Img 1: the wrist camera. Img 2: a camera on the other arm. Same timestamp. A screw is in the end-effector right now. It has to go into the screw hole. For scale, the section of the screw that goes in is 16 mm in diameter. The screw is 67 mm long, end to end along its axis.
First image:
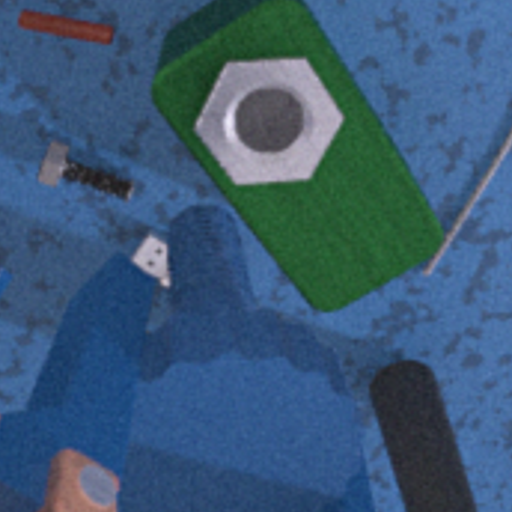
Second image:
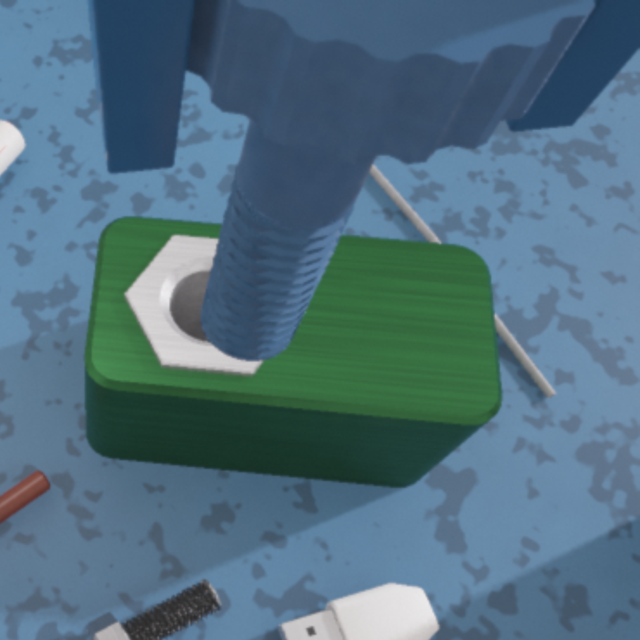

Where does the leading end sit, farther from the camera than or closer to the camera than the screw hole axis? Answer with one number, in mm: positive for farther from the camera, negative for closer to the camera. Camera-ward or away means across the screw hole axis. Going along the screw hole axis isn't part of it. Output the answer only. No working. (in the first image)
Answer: +13
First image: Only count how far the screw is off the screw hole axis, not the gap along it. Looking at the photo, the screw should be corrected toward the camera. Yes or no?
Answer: Yes
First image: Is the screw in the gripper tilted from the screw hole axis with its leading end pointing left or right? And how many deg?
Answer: 3.7° left
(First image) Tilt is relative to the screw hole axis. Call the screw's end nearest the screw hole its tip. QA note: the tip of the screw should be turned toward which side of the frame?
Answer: Right
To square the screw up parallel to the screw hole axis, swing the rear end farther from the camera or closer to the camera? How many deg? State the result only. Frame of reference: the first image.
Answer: 1.1° farther
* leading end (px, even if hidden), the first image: (203,235)
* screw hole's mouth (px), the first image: (269,124)
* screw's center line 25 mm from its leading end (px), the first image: (210,299)
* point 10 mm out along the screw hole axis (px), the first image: (272,140)
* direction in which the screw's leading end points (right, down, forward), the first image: [-0.17, -0.44, 0.88]
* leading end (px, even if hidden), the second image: (247,322)
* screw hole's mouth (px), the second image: (211,300)
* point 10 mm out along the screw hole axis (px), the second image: (219,273)
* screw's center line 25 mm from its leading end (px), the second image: (282,221)
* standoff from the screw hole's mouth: 28 mm
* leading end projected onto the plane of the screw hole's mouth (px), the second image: (221,393)
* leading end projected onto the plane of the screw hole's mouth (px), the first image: (204,178)
